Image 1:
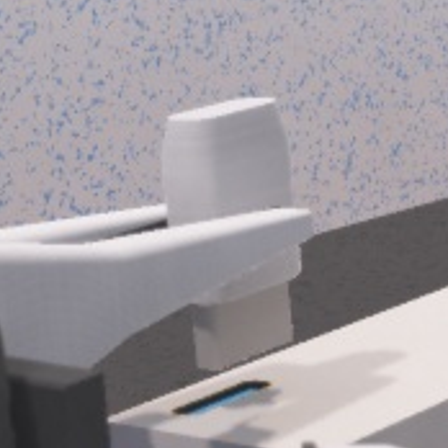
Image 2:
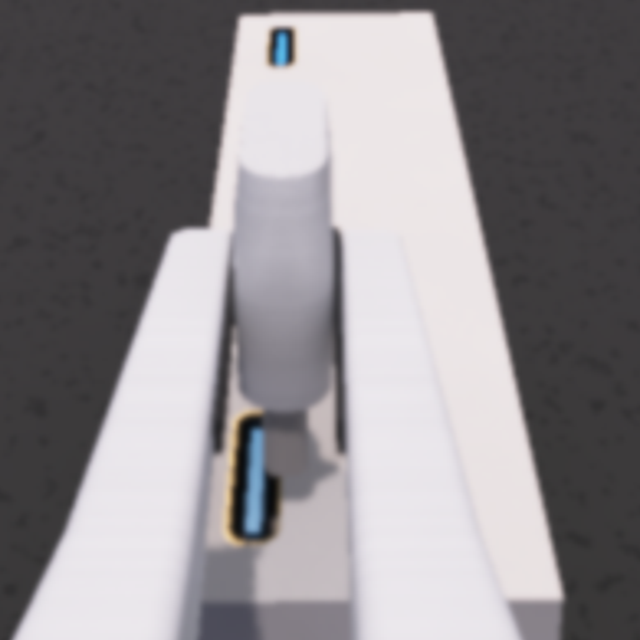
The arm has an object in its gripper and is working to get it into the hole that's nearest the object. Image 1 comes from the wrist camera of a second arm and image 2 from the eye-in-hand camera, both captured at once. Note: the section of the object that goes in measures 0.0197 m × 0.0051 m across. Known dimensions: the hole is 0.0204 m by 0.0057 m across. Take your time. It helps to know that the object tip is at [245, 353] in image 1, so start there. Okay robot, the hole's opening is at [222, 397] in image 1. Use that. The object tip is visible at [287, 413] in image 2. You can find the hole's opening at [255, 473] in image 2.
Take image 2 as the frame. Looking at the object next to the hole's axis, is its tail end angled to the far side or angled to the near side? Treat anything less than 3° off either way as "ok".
ok

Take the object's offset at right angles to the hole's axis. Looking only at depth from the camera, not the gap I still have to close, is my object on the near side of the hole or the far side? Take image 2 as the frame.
It's on the far side.

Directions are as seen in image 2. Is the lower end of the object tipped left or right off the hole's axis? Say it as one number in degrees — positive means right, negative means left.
-1

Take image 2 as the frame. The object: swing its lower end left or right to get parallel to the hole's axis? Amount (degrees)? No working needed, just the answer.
1° right

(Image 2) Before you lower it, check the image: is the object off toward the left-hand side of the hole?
No

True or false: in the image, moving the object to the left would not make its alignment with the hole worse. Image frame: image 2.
True
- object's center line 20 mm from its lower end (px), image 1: [233, 228]
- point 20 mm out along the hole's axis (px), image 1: [209, 272]
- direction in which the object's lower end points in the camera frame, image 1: [0.10, 0.99, 0.09]
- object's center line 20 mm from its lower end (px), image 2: [285, 272]
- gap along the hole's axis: 6.9 mm
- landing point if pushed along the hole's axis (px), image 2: [288, 459]
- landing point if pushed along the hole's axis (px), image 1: [250, 396]

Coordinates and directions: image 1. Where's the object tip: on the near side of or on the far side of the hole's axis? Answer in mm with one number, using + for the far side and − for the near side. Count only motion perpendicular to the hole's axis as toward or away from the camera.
-0.9

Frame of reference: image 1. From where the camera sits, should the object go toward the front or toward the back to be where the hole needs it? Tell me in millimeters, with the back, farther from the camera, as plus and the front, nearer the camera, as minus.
+0.9 mm

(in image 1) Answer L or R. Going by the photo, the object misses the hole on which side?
R

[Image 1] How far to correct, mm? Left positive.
4.4 mm
